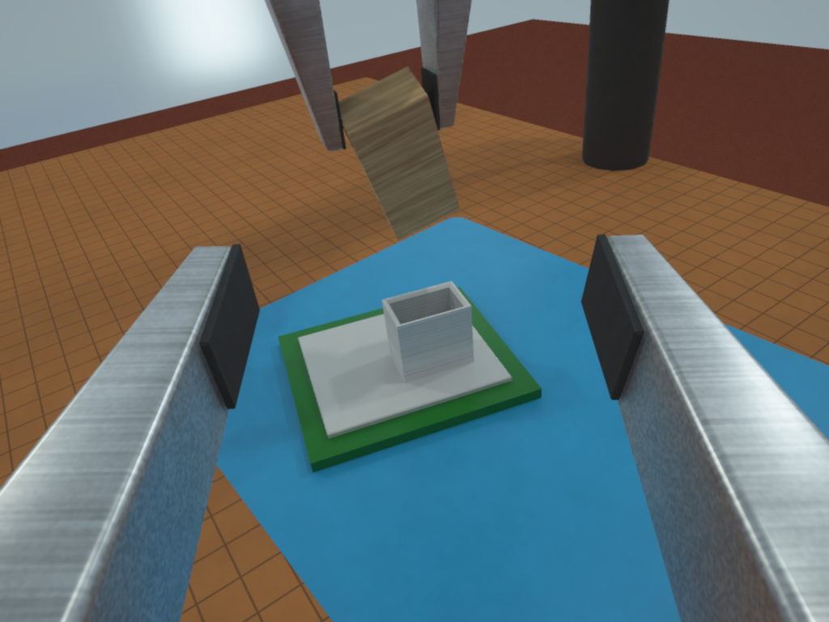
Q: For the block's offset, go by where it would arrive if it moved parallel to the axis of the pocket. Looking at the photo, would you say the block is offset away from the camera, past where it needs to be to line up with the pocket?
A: Yes
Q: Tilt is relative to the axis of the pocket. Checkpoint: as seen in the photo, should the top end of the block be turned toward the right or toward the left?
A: right
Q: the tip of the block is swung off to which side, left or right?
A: right
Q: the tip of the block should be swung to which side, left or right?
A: left
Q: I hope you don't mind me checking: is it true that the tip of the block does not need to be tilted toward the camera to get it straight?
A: No
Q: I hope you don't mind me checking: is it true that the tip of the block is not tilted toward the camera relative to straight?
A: Yes
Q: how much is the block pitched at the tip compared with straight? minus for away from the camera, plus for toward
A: -28°
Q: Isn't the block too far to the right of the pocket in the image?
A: Yes
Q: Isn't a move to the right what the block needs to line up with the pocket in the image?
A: No
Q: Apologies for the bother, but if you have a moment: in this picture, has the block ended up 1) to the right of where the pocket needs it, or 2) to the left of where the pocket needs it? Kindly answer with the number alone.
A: 1
